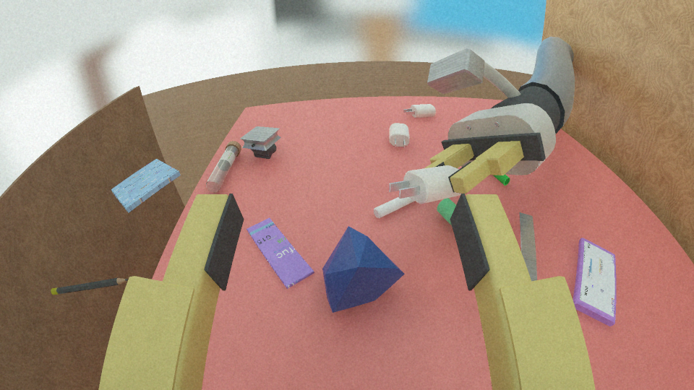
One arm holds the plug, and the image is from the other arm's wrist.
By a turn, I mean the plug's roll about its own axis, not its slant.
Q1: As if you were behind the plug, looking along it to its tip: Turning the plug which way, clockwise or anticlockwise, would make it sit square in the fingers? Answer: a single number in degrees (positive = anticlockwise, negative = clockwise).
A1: -15
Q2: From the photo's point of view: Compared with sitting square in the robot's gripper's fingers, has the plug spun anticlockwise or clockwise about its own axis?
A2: Clockwise
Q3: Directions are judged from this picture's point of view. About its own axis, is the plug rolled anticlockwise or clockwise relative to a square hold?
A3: Clockwise
